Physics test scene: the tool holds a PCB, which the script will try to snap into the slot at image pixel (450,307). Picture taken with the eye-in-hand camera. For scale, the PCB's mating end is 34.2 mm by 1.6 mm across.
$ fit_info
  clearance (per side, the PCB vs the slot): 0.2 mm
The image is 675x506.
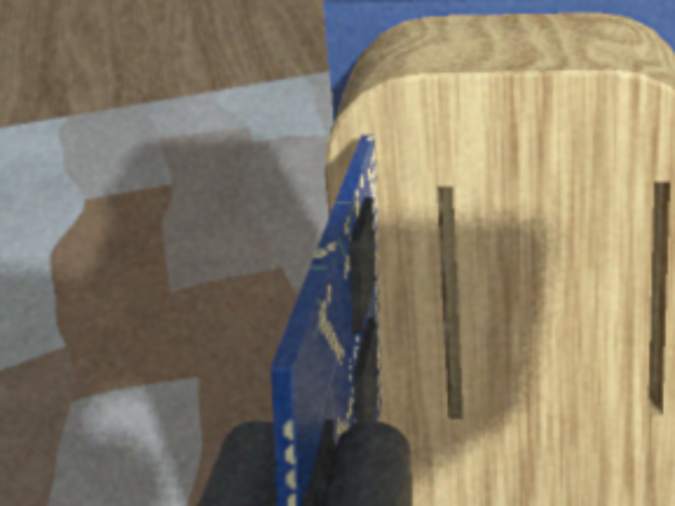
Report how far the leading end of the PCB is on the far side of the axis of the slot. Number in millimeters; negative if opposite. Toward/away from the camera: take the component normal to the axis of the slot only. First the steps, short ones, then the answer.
Leading end at (371, 272), slot at (450, 307)
Gap along the axis ≈ 4.4 mm
Pushed straight in, it lands at (376, 250)
Its miss has a component of 48.0 px to the near side
Scale that way ≈ 6.86 px/mm
Offset = 48.0 / 6.86 = 7.0 mm
Answer: -7.0
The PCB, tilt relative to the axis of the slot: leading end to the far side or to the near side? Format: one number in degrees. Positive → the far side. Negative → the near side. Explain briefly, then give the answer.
If it were straight, the PCB would be seen about 36° from end-on
It's seen about 29° from end-on
Its tail end leans 36 - 29 = 7° to the near side, so its leading end points to the far side
Answer: 7
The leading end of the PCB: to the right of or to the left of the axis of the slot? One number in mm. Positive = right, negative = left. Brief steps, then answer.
Leading end at (371, 272), slot at (450, 307)
Gap along the axis ≈ 4.4 mm
Pushed straight in, it lands at (376, 250)
Its miss has a component of 81.5 px left
Scale that way ≈ 8.08 px/mm
Offset = 81.5 / 8.08 = 10.1 mm
Answer: -10.1
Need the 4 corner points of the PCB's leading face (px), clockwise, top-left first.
(361, 134), (375, 134), (381, 402), (368, 402)
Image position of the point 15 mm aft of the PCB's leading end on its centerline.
(353, 342)
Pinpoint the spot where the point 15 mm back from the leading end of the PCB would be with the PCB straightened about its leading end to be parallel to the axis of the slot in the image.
(353, 359)
